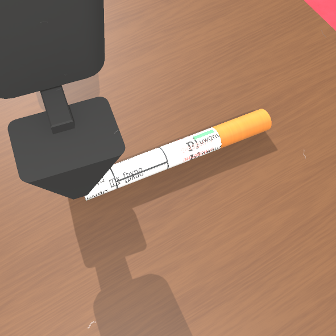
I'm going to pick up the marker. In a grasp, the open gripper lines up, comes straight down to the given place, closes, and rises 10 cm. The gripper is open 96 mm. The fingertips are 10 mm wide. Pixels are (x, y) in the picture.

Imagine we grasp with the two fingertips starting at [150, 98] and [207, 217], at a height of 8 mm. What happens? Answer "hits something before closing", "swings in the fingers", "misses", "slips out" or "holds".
holds
